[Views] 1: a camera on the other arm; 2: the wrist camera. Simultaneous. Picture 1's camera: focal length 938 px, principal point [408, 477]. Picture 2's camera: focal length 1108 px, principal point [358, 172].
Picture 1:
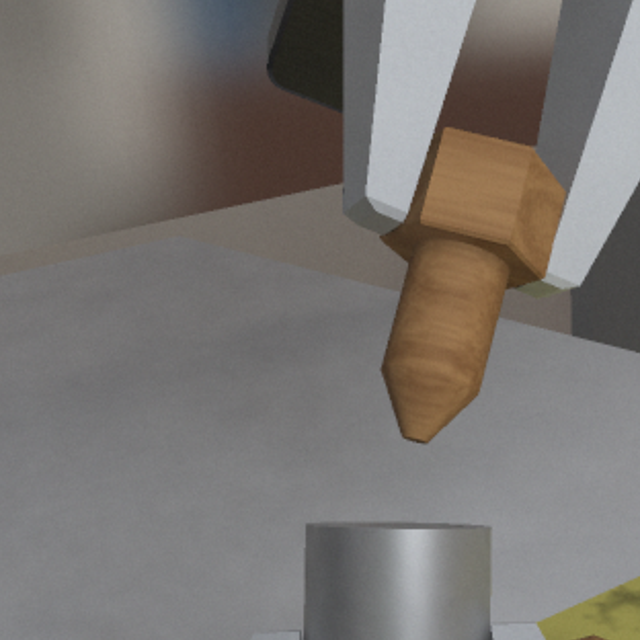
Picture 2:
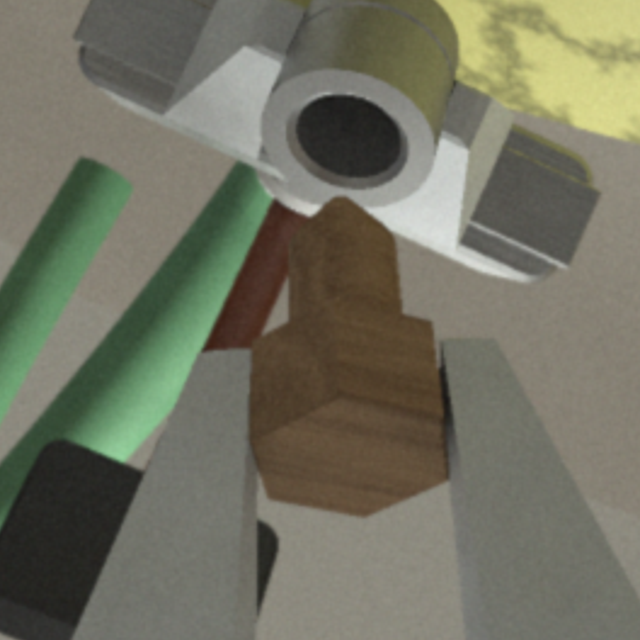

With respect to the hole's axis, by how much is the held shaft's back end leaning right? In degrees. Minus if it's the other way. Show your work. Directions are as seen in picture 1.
Tip at [414, 440]
30 mm back along its center line: [465, 244]
If it were straight, that would be at [417, 231]
The difference has a component of 48.3 px right
At about 6.88 px/mm, that's 48.3 / 6.88 = 7.0 mm
Its back end leans asin(7.0 / 30) = 13° that way, so its tip points left
Final answer: 13
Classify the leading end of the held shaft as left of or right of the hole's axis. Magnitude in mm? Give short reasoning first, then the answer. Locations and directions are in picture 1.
Tip at [414, 440], hole at [398, 525]
Gap along the axis ≈ 12.2 mm
Pushed straight in, it lands at [413, 525]
Its miss has a component of 14.3 px right
Scale that way ≈ 6.97 px/mm
Offset = 14.3 / 6.97 = 2.1 mm
Final answer: right, 2.1 mm
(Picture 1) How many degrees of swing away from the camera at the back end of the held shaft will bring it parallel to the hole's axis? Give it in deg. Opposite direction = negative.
-6
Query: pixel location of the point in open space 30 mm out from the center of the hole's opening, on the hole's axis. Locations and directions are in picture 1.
[402, 316]
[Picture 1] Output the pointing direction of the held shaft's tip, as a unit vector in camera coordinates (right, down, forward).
[-0.25, 0.96, -0.11]
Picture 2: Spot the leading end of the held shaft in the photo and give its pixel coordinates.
[340, 205]
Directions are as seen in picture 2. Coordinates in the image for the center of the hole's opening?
[346, 142]
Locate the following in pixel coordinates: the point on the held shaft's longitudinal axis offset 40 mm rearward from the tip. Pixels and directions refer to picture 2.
[351, 448]
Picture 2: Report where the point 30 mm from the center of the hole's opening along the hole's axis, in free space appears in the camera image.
[296, 291]
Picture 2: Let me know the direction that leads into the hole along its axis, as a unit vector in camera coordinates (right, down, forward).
[0.21, -0.66, 0.72]
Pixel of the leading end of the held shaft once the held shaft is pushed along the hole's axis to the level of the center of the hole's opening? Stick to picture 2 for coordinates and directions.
[358, 149]
